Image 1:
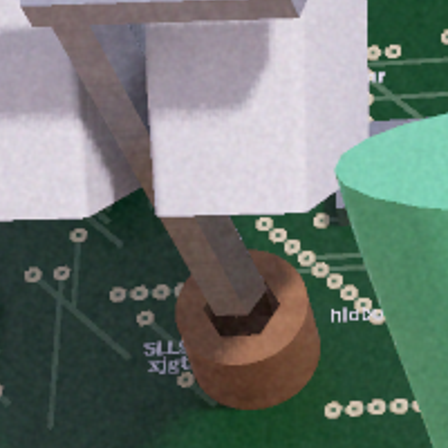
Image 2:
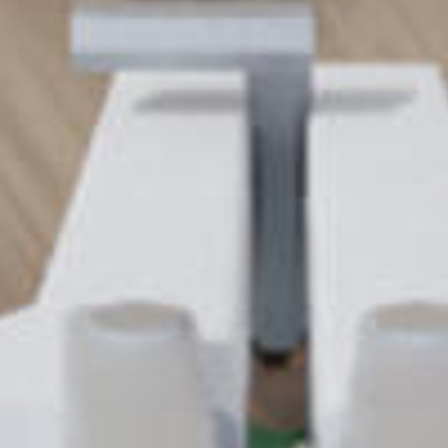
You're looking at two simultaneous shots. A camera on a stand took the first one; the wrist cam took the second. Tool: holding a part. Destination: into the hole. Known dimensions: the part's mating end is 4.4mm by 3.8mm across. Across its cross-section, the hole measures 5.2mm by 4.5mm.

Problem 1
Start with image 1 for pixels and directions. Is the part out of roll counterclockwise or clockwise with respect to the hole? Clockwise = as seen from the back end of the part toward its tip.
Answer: Clockwise

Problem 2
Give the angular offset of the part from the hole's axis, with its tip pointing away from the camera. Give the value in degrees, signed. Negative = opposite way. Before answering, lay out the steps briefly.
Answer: If it were straight, the part would be seen about 32° from end-on
It's seen about 31° from end-on
Its back end leans 32 - 31 = 1° toward the camera, so its tip points away from the camera
=> 1

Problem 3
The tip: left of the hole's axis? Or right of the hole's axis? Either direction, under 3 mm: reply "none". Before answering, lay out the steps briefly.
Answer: Tip at [235, 291], hole at [241, 306]
Gap along the axis ≈ 2.1 mm
Pushed straight in, it lands at [240, 306]
Its miss has a component of 0.8 px left
Scale that way ≈ 15.3 px/mm
Offset = 0.8 / 15.3 = 0.1 mm
=> none

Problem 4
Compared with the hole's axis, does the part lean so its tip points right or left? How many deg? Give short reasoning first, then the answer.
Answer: Tip at [235, 291]
30 mm back along its center line: [105, 53]
If it were straight, that would be at [154, 28]
The difference has a component of 53.3 px left
At about 17.66 px/mm, that's 53.3 / 17.66 = 3.0 mm
Its back end leans asin(3.0 / 30) = 6° that way, so its tip points right
=> Right, 6 degrees
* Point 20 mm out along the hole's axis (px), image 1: [190, 142]
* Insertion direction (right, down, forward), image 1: [0.04, 0.56, 0.83]
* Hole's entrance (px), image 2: [280, 342]
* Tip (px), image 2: [278, 329]
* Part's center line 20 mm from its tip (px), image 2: [278, 183]
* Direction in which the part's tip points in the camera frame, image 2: [0.00, 0.56, 0.83]
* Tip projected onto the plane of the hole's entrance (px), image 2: [281, 341]

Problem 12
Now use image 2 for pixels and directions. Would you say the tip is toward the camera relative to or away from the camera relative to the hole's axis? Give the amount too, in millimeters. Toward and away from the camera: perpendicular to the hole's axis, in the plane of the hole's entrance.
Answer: 0.0 mm
